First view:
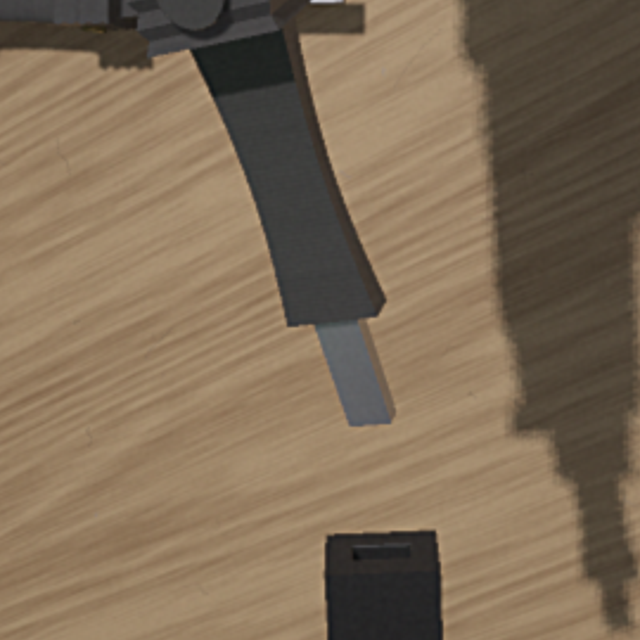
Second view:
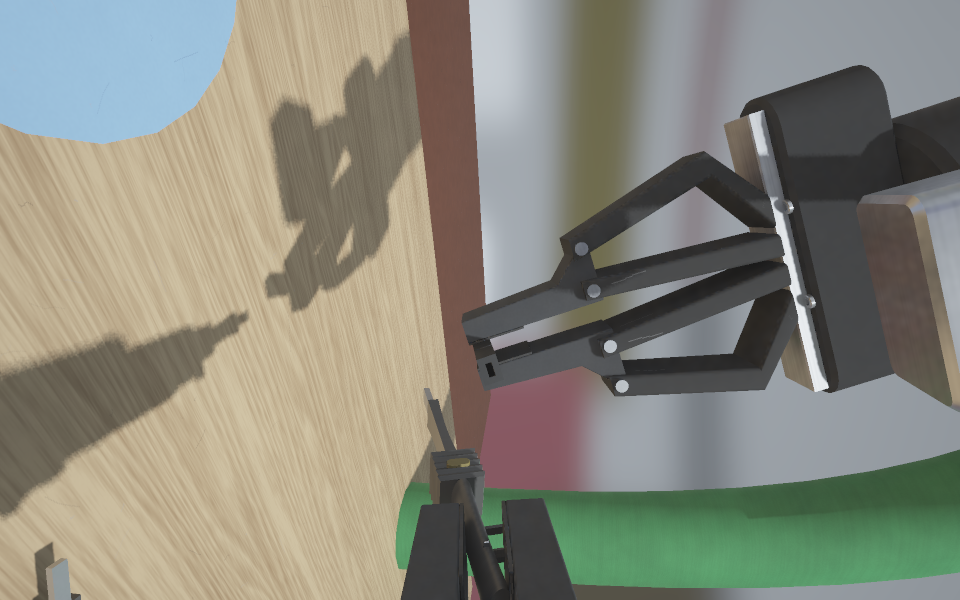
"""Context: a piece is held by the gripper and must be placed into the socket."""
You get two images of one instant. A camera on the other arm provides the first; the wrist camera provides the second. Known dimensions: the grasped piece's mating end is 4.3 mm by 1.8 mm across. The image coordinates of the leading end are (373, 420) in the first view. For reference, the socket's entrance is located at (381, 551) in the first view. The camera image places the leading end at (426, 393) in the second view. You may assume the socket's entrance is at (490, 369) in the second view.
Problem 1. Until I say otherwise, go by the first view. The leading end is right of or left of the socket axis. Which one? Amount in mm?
left, 0.3 mm
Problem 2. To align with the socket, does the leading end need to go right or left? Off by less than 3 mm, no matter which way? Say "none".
none
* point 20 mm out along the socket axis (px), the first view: (371, 307)
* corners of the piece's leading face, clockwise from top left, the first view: (355, 416), (397, 413), (392, 424), (349, 427)
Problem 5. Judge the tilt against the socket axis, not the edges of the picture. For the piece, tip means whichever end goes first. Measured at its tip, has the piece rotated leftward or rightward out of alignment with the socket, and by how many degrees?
Rightward, 14.3°
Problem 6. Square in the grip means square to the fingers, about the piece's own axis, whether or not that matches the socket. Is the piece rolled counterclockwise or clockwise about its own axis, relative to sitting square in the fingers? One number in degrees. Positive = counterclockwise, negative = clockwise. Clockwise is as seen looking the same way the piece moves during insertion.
-5.8
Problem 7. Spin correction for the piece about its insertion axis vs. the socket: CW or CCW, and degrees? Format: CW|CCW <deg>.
CCW 19.4
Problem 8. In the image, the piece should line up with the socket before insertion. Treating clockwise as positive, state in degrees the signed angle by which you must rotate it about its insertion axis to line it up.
-19.4°
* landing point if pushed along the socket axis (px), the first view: (374, 437)
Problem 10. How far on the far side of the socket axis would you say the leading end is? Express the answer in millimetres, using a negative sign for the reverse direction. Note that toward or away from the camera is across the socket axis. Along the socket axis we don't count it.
21.1
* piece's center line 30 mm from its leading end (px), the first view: (272, 123)
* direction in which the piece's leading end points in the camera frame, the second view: [-0.25, -0.32, 0.91]
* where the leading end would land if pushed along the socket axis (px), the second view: (426, 392)
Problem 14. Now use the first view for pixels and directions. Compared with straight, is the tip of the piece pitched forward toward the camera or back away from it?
The tip is pitched back away from the camera.
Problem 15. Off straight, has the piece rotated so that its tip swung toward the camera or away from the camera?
Away from the camera
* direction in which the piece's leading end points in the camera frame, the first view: [0.28, 0.88, 0.39]
